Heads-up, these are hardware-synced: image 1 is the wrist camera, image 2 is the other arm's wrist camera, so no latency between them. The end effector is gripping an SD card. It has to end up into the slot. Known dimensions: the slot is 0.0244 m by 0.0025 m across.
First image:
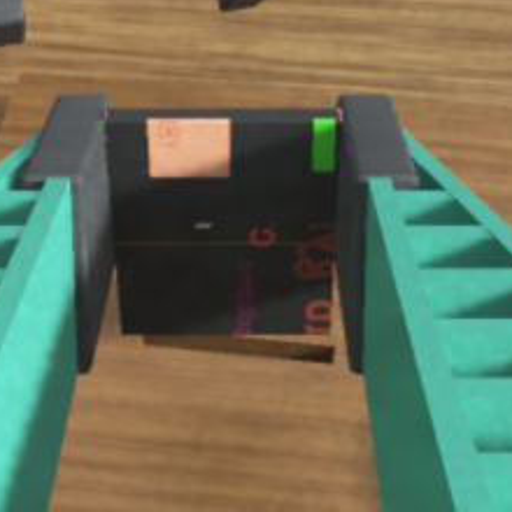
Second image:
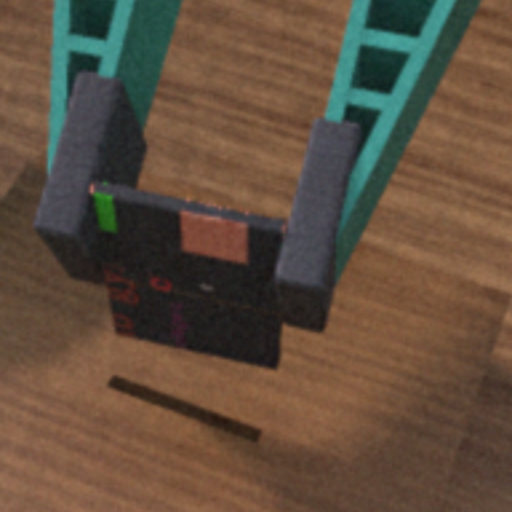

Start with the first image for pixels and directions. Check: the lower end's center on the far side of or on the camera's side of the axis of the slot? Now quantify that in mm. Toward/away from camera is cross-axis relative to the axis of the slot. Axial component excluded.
3.9 mm to the camera's side
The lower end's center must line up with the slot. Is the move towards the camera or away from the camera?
away
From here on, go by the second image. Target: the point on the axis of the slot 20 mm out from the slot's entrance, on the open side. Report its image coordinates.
(187, 321)
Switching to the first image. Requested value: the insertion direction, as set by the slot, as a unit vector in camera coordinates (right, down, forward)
[0.03, 0.76, 0.65]
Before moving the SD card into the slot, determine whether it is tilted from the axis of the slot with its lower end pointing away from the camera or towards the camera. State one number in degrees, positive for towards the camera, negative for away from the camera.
8
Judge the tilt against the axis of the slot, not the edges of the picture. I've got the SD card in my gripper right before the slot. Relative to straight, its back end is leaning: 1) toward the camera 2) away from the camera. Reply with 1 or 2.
2
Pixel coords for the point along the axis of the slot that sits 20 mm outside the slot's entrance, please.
(228, 247)
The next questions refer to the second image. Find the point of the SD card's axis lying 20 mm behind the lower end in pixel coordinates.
(192, 265)
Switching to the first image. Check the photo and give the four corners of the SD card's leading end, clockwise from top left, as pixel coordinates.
(123, 321), (329, 321), (330, 336), (121, 336)
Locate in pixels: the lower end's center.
(226, 328)
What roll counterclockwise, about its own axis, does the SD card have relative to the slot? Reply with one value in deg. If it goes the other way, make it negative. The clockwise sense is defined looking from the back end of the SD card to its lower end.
8
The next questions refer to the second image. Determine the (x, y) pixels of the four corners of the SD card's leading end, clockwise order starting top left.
(120, 323), (280, 359), (277, 371), (115, 335)
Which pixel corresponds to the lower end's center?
(197, 347)
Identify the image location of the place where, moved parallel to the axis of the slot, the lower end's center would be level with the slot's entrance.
(195, 388)
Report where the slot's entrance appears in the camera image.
(183, 408)
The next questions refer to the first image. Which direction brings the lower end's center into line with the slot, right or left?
right
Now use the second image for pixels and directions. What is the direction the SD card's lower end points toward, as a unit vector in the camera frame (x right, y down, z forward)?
[0.01, 0.49, 0.87]
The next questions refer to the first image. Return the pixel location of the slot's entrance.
(235, 345)
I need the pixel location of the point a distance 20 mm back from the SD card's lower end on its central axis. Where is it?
(224, 201)
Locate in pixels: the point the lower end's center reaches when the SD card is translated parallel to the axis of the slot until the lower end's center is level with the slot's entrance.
(229, 374)
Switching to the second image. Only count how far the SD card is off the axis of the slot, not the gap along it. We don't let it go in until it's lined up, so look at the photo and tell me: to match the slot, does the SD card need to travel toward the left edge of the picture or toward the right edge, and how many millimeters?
Toward the left edge, 1.6 mm
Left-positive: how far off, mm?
-1.6 mm
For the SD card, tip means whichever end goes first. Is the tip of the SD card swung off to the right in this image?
Yes.
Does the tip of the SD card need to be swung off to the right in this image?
No.
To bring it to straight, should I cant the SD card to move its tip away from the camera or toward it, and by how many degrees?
Tip toward the camera, 7°
